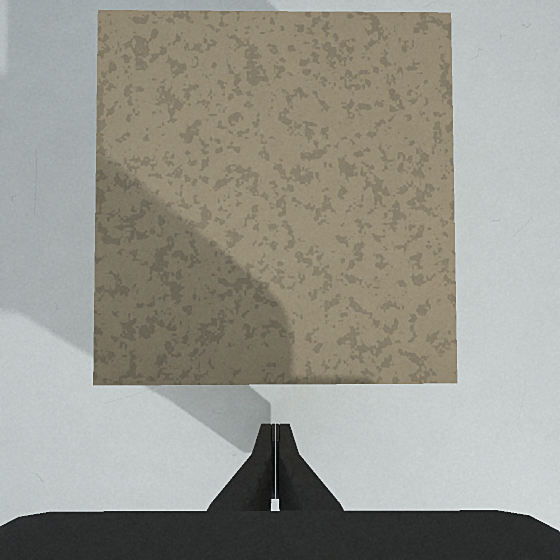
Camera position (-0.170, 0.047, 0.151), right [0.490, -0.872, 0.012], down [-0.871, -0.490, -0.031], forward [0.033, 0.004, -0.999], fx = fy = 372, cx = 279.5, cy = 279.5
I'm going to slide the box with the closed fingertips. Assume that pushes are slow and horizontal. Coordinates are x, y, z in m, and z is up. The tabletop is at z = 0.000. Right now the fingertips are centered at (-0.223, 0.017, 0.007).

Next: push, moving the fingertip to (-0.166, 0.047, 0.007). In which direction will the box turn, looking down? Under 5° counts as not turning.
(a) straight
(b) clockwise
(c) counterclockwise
a

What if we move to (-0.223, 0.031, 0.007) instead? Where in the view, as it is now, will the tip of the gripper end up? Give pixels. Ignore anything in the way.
(243, 431)
